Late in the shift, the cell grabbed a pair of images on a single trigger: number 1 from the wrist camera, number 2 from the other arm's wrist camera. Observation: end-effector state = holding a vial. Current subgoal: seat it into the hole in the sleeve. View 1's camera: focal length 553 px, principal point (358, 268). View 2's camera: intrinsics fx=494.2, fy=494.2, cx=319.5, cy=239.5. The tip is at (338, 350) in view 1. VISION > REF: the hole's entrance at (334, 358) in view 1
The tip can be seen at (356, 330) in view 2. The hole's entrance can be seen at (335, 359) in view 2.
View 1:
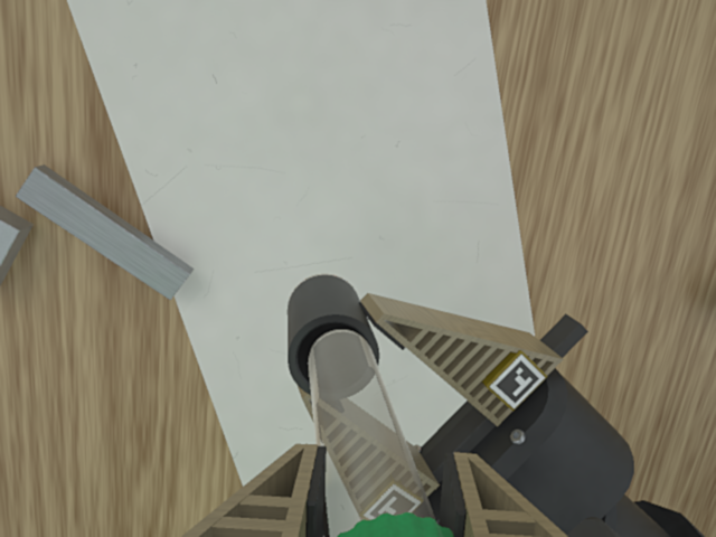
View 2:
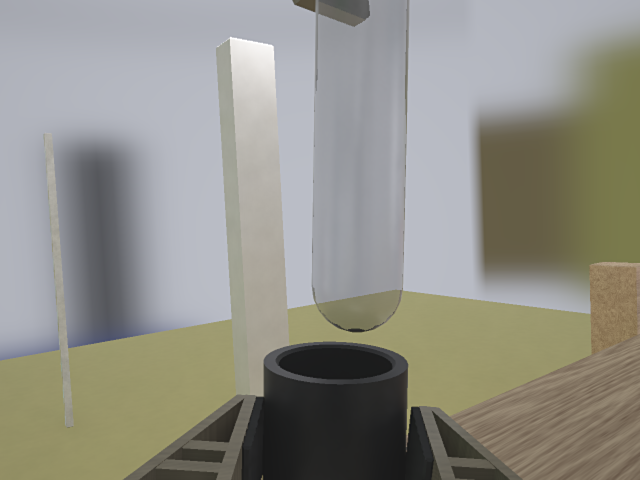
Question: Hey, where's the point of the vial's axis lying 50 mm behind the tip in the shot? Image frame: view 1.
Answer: (361, 451)

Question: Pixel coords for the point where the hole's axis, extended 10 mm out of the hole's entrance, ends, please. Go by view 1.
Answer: (337, 373)

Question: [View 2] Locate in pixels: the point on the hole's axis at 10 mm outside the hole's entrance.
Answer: (336, 306)

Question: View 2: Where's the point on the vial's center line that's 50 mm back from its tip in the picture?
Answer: (361, 65)

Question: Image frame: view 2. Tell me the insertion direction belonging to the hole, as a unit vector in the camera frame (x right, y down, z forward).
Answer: [-0.01, 1.00, 0.05]

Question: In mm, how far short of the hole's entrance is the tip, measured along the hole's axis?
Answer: 5.0 mm

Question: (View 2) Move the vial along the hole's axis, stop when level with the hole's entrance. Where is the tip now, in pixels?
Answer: (355, 356)

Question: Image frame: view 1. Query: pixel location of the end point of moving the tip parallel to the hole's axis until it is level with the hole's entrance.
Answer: (336, 343)

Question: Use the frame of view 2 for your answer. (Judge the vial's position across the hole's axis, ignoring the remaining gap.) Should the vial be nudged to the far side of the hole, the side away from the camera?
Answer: No

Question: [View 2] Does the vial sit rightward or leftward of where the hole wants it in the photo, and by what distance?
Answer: Rightward, 3.8 mm

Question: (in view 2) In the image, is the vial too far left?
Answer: No

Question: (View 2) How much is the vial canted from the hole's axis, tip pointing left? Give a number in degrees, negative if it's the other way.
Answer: 0
